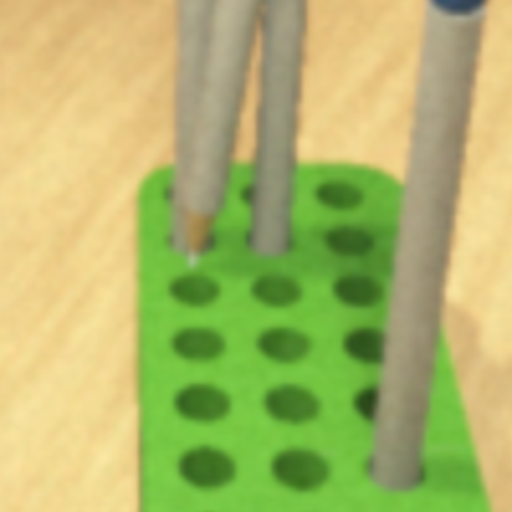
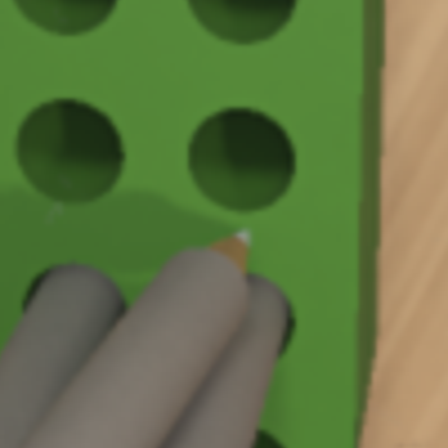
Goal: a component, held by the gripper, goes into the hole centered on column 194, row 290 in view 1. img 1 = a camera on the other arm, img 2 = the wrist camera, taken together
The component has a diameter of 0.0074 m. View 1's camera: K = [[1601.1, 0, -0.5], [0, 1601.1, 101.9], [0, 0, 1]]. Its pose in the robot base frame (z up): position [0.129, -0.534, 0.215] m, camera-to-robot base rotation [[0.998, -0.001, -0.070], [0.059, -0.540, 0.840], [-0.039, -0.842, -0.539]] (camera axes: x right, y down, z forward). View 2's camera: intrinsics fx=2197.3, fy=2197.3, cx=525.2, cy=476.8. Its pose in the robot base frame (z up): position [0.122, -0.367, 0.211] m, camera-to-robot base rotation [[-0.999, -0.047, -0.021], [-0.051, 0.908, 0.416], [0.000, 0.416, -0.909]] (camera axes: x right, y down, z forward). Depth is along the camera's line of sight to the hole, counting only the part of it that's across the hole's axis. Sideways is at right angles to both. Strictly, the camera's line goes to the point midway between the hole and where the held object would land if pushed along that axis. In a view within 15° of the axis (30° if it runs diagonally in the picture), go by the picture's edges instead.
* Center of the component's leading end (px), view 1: (191, 266)
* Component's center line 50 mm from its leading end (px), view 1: (235, 24)
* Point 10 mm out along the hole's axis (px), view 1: (196, 244)
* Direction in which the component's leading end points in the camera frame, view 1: [-0.08, 0.84, 0.53]
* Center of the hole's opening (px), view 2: (241, 160)
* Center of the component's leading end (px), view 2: (245, 234)
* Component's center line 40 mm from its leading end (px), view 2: (108, 423)
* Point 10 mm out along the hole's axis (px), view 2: (227, 196)
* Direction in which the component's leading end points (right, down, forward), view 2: [0.12, -0.42, 0.90]
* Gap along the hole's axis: 0.2 mm
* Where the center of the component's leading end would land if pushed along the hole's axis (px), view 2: (245, 234)
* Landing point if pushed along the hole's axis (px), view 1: (191, 267)

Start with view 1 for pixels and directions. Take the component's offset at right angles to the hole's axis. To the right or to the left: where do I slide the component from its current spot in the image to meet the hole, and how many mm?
To the right, 0.7 mm

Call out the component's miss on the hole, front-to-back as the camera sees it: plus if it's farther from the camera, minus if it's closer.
+6.4 mm

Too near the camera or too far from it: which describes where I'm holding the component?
Too far from it.

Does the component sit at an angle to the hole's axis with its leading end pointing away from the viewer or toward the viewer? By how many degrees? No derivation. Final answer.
Toward, 1°

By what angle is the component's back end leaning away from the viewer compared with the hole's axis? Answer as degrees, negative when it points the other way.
1

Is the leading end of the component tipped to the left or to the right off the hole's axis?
Left

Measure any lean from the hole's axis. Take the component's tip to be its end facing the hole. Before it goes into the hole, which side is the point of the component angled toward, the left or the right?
It's angled toward the left.

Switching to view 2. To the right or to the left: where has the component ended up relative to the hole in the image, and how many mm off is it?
To the right, 2.5 mm

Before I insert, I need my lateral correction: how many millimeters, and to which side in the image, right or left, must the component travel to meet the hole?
2.5 mm, left
